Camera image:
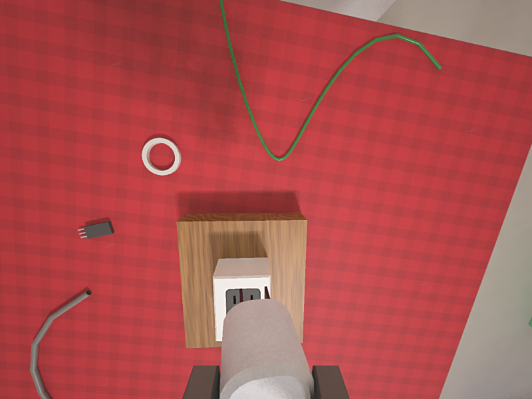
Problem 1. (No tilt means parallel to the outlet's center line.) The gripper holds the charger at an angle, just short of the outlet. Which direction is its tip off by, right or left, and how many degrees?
Left, 5 degrees
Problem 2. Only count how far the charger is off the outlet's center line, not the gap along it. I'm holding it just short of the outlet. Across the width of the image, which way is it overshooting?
To the right.
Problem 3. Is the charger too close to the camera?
Yes.
